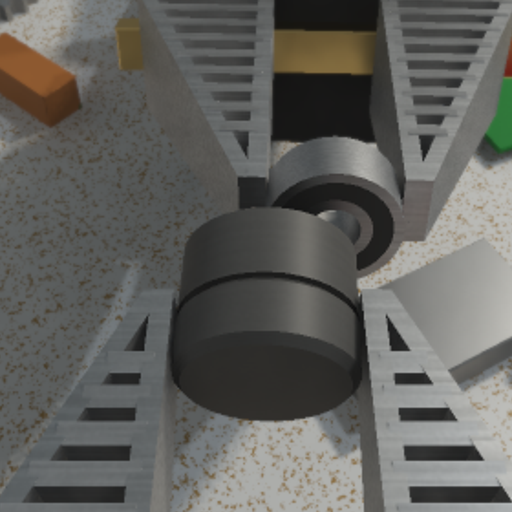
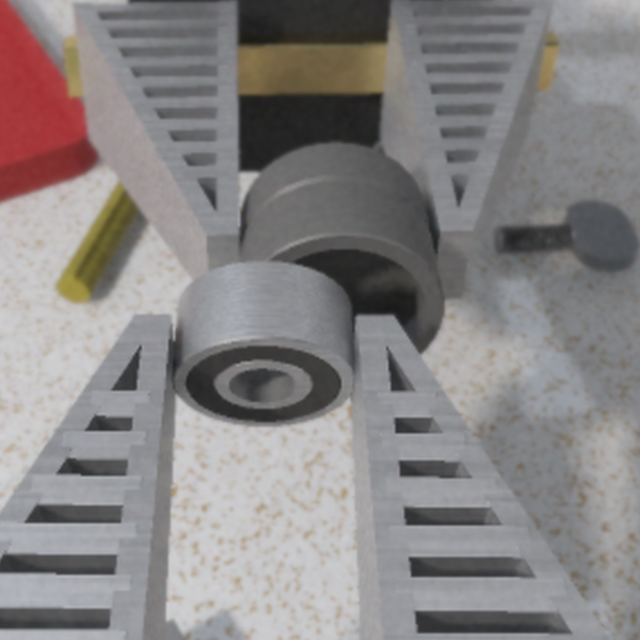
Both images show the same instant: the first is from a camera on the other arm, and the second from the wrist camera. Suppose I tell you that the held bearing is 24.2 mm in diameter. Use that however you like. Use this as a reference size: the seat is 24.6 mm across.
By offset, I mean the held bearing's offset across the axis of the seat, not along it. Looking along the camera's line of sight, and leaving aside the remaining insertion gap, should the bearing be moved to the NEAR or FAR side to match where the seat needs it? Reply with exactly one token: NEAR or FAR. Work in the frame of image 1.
FAR
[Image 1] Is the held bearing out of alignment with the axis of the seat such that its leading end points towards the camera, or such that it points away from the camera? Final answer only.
towards
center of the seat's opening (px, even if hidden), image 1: (270, 258)
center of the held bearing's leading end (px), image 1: (334, 231)
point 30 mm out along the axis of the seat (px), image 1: (274, 131)
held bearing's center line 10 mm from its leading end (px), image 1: (332, 196)
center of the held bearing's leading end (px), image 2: (264, 312)
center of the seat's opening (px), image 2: (340, 315)
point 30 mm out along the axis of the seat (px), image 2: (355, 485)
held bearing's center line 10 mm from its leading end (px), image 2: (263, 375)
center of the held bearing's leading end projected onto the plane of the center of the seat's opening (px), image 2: (264, 295)
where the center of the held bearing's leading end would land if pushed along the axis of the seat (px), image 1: (334, 247)
